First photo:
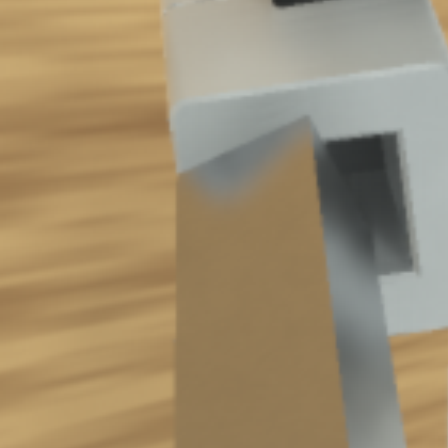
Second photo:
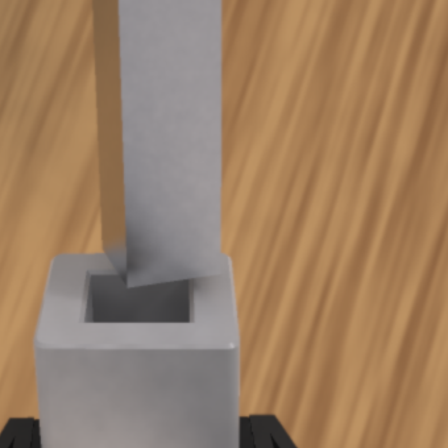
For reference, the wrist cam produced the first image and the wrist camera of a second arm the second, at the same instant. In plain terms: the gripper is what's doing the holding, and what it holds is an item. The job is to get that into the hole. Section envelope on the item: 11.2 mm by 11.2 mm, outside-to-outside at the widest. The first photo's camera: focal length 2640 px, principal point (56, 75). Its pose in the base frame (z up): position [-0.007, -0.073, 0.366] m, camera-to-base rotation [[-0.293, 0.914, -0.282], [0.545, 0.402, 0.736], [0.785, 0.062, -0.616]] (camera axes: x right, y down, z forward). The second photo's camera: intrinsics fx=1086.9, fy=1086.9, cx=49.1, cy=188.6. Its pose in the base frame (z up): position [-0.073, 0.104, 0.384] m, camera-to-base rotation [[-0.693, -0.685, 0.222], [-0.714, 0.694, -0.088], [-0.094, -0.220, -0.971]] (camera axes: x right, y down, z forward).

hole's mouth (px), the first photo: (329, 215)
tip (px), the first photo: (274, 205)
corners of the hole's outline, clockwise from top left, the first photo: (243, 156), (396, 134), (414, 273), (263, 294)
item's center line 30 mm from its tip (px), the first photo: (288, 383)
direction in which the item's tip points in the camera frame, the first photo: [0.05, -0.35, 0.94]
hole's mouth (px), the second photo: (137, 294)
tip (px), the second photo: (159, 261)
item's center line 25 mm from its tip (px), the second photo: (155, 56)
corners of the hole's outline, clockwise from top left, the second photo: (90, 271), (188, 270), (190, 320), (83, 320)
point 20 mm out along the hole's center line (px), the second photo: (132, 134)
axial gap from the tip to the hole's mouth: 2 mm
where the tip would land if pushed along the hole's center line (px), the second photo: (159, 278)
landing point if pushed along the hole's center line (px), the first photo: (272, 193)
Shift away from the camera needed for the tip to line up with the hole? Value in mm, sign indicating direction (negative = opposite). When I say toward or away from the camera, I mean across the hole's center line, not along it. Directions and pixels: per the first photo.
3
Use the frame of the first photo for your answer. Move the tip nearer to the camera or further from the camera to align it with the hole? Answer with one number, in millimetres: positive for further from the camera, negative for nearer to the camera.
3
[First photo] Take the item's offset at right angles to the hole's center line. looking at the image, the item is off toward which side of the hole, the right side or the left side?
the left side
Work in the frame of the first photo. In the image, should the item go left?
No
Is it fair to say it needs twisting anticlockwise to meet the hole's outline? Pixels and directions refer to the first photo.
No
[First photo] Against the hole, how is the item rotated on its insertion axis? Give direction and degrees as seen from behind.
Anticlockwise 18°
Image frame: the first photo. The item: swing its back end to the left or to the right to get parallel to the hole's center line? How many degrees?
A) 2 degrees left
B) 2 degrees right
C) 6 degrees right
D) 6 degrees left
B
